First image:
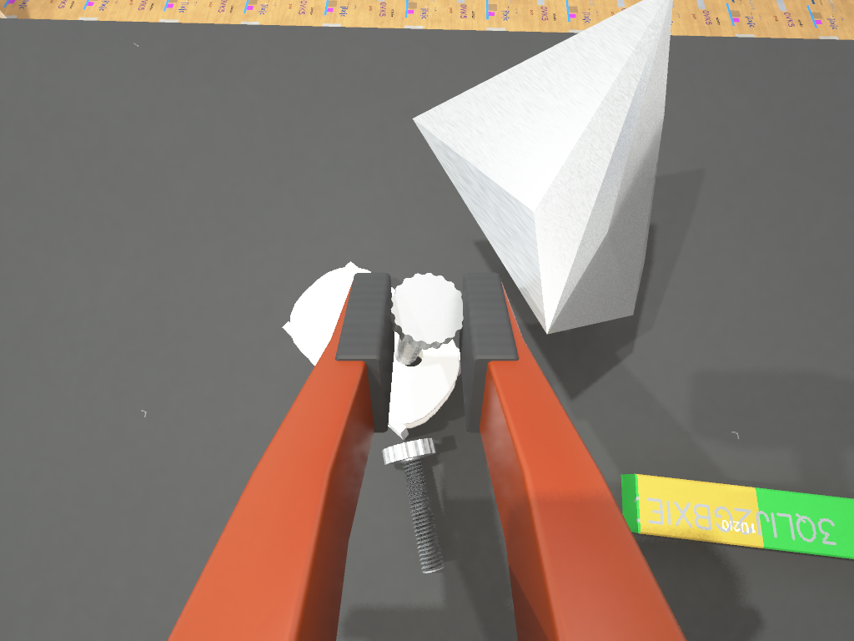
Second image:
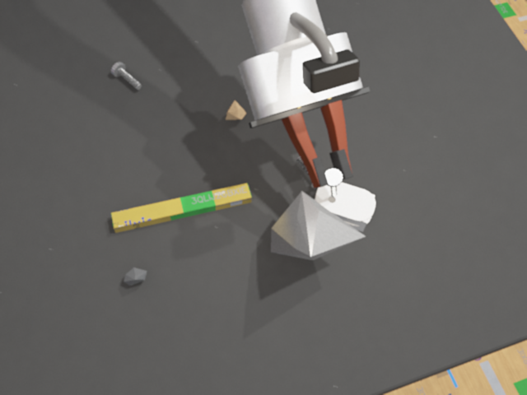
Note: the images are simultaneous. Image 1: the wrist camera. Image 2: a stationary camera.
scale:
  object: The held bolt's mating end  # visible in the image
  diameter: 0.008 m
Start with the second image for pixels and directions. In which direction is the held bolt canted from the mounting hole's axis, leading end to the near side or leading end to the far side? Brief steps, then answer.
If it were straight, the held bolt would be seen about 30° from end-on
It's seen about 24° from end-on
Its rear end leans 30 - 24 = 6° to the near side, so its leading end points to the far side
=> Far side
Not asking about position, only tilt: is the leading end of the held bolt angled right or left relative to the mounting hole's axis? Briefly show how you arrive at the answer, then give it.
Leading end at x=333, y=193
30 mm back along its center line: x=333, y=181
If it were straight, that would be at x=338, y=180
The difference has a component of 4.0 px left
At about 0.96 px/mm, that's 4.0 / 0.96 = 4.2 mm
Its rear end leans asin(4.2 / 30) = 8° that way, so its leading end points right
=> Right
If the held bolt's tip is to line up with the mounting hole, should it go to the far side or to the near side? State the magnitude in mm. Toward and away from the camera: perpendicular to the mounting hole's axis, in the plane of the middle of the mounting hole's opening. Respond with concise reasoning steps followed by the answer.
The second image: leading end at x=333, y=193, mounting hole at x=332, y=199
The first image: leading end at x=405, y=353, mounting hole at x=411, y=355
Let g be the gap along the axis, d the offset away from the second image's camera, and s the offset to the right in the second image
s ≈ -0.1 mm
In the second image it looks 6.8 mm out along the axis: 0.49 g + 0.87 d = 6.8
In the first image it looks 0.6 mm out along the axis: 0.28 g - 0.65 d + 0.7 s = 0.6
Solving: g = 8.9 mm, d = 2.8 mm
=> 2.8 mm to the near side
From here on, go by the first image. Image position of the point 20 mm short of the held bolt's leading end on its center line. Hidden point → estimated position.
x=415, y=335
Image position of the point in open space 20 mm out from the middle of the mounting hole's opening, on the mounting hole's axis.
x=409, y=337
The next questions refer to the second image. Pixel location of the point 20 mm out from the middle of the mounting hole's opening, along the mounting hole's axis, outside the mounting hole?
x=334, y=190
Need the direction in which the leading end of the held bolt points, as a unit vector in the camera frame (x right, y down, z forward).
[0.12, 0.40, 0.91]
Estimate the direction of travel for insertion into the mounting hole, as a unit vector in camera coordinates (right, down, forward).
[-0.05, 0.47, 0.88]
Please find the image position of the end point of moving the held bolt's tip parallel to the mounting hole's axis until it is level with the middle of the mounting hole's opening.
x=332, y=197
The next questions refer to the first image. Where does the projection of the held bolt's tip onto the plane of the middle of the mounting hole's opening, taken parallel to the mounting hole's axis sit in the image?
x=406, y=360
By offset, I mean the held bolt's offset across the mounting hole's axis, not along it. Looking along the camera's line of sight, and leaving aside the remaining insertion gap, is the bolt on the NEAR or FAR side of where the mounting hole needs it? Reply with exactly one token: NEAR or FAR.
NEAR
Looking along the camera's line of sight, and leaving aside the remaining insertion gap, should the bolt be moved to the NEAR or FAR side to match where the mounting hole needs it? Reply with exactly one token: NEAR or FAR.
FAR
